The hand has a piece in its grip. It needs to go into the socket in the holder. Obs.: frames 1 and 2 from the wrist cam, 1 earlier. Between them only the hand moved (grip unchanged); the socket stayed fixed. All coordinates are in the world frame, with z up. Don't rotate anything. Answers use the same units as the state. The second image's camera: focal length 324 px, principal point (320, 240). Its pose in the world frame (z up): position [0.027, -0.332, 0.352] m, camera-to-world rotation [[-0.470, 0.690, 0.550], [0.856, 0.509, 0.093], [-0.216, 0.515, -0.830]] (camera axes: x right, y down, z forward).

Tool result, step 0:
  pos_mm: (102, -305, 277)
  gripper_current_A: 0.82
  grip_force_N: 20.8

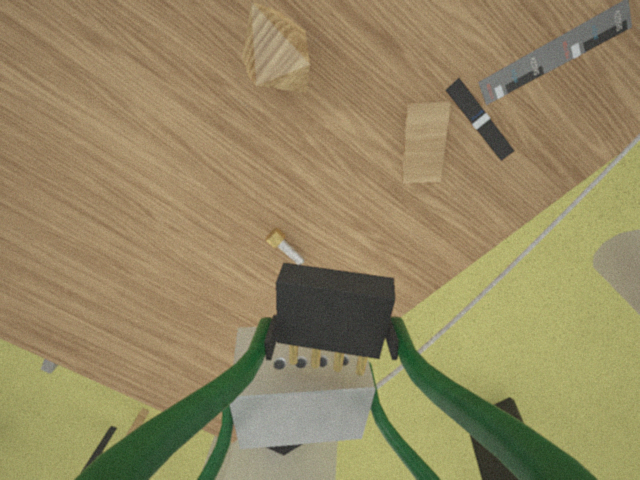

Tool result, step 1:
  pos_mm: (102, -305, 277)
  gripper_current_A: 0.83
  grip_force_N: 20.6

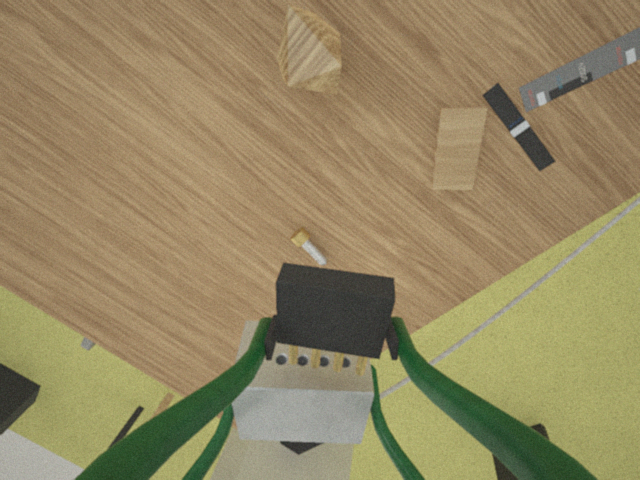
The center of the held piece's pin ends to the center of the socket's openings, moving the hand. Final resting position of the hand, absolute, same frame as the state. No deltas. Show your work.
Now at (102, -305, 277)
Move by (6, -3, -4)
x: 102 + 6 = 108
y: -305 - 3 = -308
z: 277 - 4 = 273
So: (108, -308, 273)
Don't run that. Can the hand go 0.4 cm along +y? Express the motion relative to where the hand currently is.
(0, 4, 0)
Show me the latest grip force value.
20.6 N
